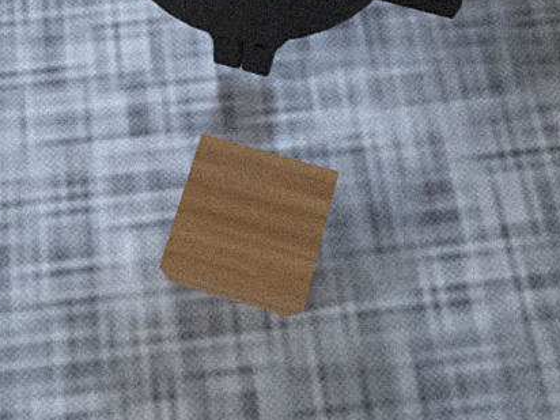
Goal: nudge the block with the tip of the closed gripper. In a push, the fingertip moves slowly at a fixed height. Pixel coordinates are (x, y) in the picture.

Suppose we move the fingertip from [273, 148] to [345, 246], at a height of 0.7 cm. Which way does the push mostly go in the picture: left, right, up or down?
down

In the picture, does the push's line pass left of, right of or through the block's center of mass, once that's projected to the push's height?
Right of it

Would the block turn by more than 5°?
Yes
